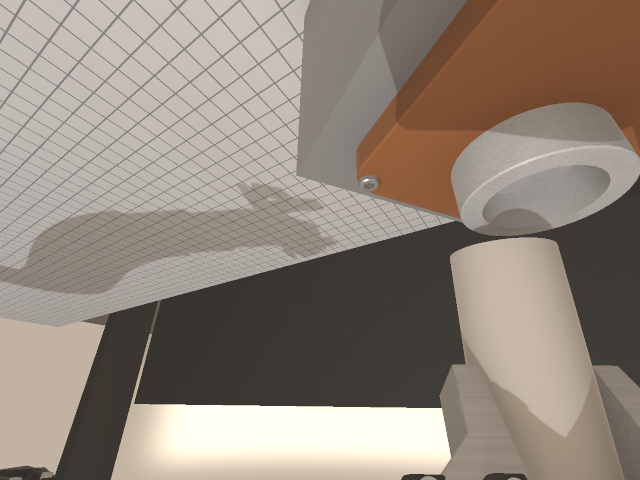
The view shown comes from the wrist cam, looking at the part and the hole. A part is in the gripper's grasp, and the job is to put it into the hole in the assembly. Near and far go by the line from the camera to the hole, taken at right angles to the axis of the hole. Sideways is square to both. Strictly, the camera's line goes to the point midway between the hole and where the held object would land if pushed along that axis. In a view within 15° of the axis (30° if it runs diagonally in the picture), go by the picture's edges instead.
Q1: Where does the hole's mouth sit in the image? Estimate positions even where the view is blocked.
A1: (541, 201)
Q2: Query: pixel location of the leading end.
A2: (499, 253)
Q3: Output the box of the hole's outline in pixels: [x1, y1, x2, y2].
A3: [482, 165, 610, 227]
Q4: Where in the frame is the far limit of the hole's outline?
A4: (545, 223)
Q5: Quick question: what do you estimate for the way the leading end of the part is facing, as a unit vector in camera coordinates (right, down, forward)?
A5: [0.01, -0.93, 0.36]
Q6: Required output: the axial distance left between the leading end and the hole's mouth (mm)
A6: 8.0
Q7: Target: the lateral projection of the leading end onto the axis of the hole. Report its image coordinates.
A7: (552, 227)
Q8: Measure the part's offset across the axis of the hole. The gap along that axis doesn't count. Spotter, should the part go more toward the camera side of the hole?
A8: Yes
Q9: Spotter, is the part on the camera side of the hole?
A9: No
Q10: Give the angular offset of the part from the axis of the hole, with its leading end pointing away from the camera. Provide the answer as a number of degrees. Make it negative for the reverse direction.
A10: -7
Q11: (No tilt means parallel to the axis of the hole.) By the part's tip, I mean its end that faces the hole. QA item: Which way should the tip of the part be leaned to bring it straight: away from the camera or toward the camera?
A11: The tip should be leaned 7° away from the camera.
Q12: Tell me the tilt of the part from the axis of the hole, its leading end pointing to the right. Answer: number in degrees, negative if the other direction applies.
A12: 5
